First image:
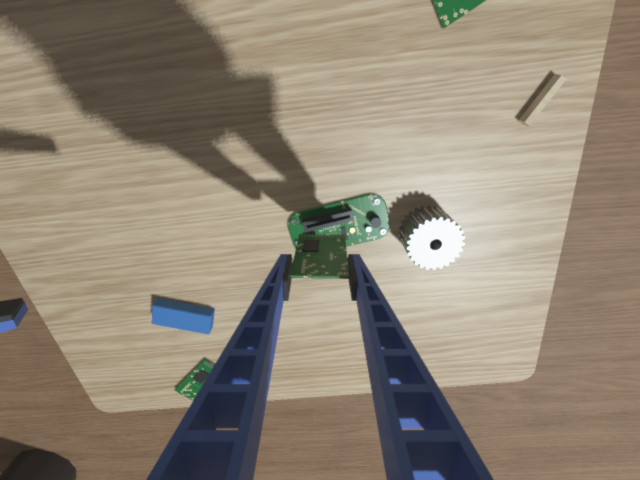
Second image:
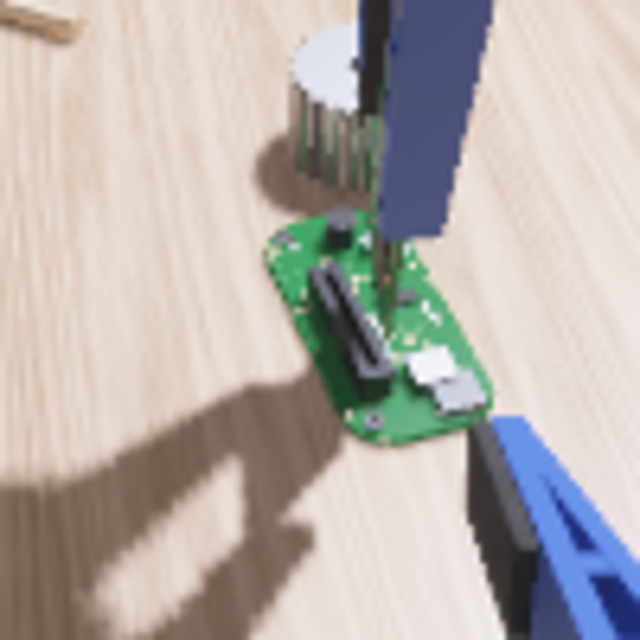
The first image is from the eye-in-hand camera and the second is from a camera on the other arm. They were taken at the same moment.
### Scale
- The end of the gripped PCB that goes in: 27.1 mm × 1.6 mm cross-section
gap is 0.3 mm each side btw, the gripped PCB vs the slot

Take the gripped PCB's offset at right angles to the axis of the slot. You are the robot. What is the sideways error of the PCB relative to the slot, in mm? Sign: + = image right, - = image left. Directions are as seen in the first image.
-3.8 mm

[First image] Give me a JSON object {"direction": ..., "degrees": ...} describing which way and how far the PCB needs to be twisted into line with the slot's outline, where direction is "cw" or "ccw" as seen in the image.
{"direction": "ccw", "degrees": 15}

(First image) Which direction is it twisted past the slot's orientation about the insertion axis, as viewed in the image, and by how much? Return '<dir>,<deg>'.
clockwise,15

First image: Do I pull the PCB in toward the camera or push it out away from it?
Pull it in toward the camera, 4.1 mm.

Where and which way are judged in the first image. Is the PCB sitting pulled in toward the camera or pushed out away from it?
Pushed out away from the camera, 4.1 mm.
